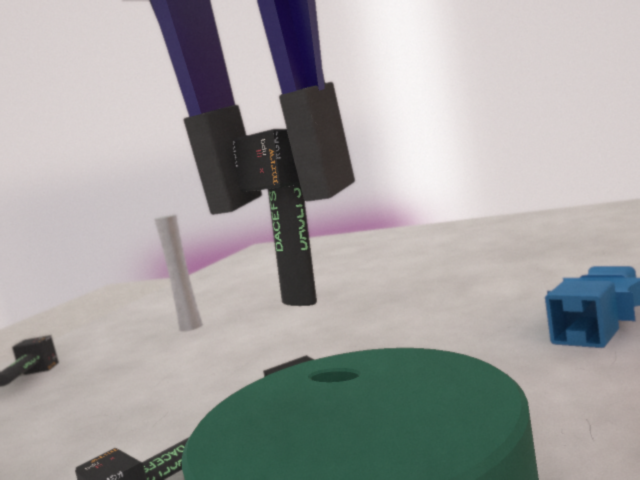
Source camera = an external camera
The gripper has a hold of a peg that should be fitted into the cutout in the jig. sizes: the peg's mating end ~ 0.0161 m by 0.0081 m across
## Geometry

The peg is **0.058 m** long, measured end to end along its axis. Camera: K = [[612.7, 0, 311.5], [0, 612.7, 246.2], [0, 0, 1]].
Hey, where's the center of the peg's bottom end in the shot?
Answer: (299, 303)

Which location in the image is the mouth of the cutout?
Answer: (334, 374)

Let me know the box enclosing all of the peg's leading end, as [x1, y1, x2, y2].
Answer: [283, 301, 315, 306]

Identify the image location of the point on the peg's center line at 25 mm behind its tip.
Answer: (290, 231)

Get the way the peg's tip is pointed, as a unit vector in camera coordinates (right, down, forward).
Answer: [0.12, 0.99, 0.09]

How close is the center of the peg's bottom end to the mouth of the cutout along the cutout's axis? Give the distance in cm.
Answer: 2.72 cm

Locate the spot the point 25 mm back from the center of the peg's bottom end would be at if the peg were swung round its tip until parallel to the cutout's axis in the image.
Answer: (285, 232)

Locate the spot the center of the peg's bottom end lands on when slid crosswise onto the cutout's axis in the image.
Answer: (319, 300)

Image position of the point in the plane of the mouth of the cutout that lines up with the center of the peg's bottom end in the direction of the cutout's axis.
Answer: (314, 378)

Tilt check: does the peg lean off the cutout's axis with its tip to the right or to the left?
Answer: left

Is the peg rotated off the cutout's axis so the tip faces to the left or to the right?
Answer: left

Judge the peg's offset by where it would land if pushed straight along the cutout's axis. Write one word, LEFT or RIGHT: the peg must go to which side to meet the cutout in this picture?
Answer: RIGHT

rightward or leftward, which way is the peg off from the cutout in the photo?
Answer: leftward

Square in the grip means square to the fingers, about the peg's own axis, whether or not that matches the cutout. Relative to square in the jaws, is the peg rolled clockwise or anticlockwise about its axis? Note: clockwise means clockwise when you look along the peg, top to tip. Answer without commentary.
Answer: clockwise

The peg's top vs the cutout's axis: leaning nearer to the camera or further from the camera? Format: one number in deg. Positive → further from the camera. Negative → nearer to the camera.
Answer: 4

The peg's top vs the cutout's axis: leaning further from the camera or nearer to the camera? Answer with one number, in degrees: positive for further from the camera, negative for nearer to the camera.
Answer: 4

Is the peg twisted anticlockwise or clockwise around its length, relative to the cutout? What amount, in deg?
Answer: 20° clockwise

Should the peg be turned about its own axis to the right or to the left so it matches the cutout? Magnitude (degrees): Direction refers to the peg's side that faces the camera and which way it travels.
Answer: 20° right
